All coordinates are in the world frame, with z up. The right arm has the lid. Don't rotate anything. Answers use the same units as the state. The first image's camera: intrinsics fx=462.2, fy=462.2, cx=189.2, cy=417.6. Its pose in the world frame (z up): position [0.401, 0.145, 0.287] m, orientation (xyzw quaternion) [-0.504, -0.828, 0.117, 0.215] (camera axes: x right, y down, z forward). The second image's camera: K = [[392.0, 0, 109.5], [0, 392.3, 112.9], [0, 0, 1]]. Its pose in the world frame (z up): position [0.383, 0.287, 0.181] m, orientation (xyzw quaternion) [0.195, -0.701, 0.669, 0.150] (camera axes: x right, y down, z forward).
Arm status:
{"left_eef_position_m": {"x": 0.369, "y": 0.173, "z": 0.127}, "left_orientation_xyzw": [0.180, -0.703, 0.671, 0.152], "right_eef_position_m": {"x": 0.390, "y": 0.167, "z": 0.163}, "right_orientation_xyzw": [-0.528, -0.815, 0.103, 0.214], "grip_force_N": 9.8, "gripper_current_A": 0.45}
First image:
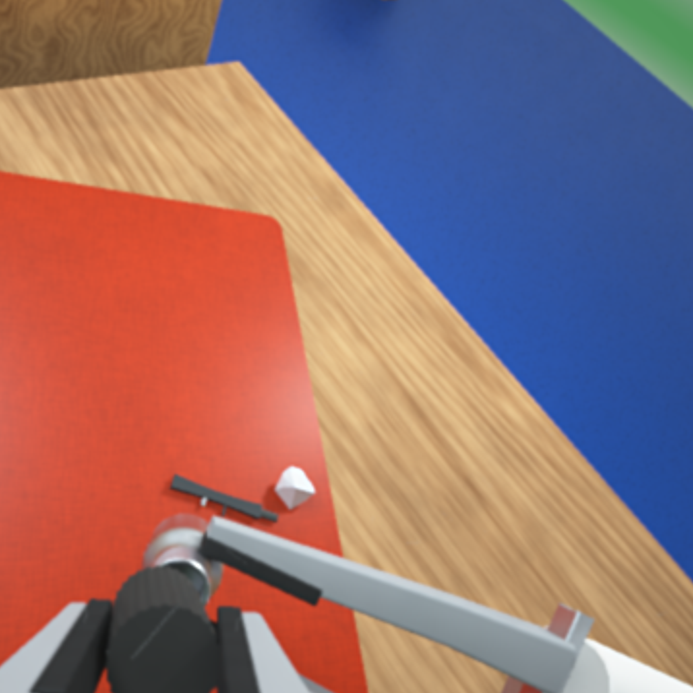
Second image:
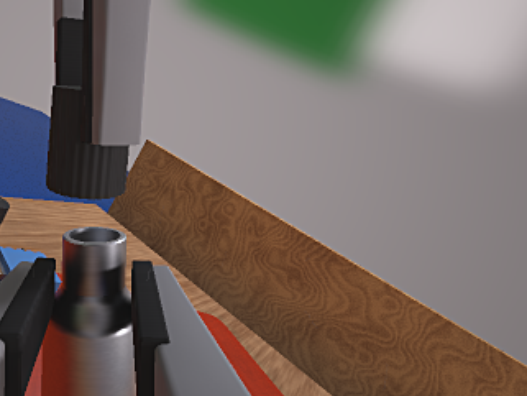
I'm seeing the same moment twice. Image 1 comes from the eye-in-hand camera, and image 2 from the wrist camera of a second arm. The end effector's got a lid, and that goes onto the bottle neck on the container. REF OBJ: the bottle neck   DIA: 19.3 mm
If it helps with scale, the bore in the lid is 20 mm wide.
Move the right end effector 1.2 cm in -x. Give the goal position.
{"x": 0.378, "y": 0.167, "z": 0.163}
